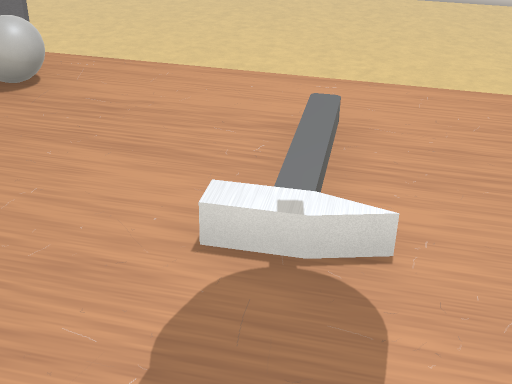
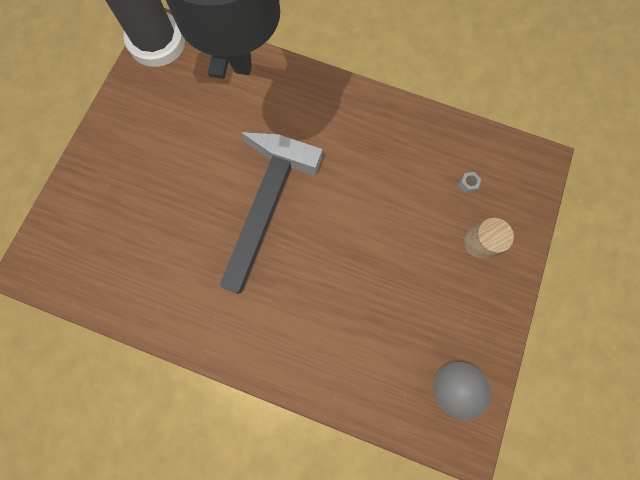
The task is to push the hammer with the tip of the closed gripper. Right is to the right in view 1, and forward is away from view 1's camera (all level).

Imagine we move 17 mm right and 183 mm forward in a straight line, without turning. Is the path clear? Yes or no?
Yes
